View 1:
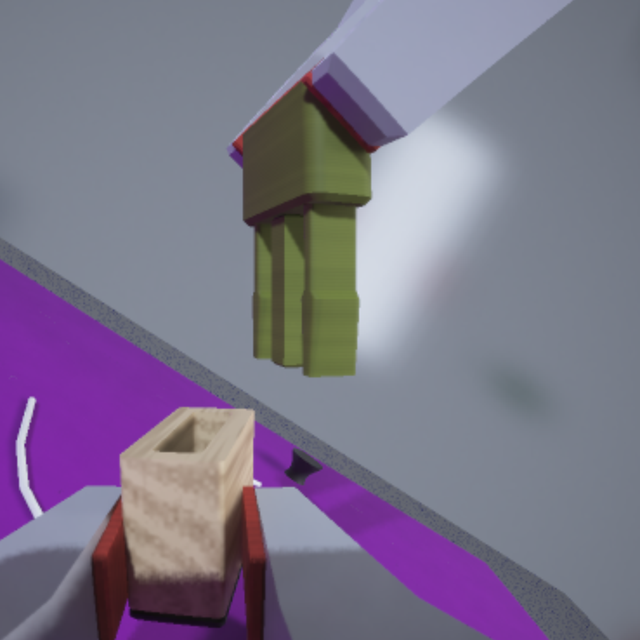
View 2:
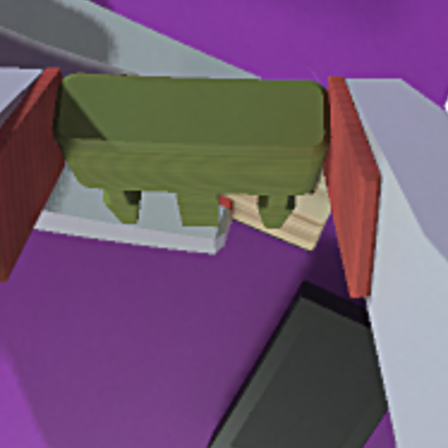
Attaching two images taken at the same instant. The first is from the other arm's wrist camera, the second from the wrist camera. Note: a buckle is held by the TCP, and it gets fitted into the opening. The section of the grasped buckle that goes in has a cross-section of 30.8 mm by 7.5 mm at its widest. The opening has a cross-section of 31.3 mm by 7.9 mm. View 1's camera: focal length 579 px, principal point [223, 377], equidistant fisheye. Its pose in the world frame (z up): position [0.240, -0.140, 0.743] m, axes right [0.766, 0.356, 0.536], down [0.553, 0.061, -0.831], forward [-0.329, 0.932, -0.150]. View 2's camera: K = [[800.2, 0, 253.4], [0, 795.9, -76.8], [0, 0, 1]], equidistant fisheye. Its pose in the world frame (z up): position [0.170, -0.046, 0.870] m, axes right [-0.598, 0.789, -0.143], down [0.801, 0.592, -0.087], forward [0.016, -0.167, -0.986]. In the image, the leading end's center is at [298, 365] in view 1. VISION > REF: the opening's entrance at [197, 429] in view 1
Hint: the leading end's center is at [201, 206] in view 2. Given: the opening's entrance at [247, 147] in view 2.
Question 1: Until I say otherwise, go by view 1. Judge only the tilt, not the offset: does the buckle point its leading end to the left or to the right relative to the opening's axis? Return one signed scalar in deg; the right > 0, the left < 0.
0

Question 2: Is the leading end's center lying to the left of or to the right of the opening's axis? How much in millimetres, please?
Right, 17.3 mm
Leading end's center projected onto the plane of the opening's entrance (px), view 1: [297, 434]
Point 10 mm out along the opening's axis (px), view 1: [196, 372]
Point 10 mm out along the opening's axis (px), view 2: [249, 129]
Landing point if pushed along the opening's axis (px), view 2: [203, 223]
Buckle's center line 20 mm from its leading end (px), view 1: [299, 244]

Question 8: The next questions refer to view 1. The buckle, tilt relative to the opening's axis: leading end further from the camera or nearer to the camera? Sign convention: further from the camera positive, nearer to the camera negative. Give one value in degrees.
0

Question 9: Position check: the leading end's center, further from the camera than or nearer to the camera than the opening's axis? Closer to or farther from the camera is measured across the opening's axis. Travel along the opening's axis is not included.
Nearer
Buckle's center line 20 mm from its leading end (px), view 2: [197, 171]

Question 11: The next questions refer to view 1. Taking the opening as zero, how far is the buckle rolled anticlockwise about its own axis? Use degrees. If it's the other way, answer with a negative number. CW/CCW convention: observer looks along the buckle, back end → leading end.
23
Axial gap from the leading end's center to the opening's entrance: 11.8 mm
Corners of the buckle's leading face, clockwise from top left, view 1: [252, 357], [290, 356], [356, 375], [309, 377]

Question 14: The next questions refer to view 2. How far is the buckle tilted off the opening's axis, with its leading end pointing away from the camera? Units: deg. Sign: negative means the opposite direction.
0
